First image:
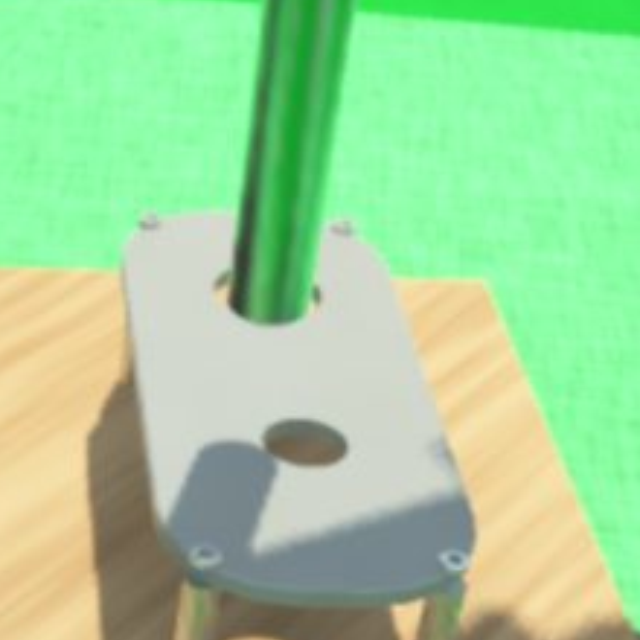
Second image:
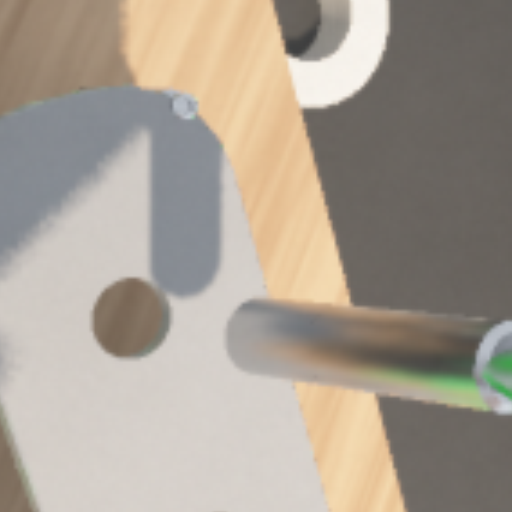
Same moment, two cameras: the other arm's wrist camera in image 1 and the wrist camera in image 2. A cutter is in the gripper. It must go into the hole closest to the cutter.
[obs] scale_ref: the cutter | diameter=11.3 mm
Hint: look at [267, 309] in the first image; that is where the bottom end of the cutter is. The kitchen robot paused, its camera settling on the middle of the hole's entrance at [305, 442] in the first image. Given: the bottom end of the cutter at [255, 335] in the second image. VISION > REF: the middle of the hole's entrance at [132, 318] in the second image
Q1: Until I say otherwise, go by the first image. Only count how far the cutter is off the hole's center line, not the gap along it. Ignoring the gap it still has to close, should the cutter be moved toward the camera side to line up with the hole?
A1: Yes
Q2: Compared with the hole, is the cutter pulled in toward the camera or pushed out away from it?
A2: Pushed out
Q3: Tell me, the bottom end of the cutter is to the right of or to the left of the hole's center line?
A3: Left
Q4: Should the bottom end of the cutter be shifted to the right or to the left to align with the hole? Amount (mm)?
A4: 8.2 mm right
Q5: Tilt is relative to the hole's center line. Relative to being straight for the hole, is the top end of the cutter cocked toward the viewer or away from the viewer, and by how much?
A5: Toward the viewer, 2°
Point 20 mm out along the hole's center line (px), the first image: [328, 318]
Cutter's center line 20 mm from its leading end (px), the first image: [285, 175]
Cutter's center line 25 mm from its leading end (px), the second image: [363, 348]
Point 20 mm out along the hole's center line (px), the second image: [205, 332]
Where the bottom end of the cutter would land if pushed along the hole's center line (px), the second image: [185, 322]
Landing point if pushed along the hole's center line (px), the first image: [248, 427]
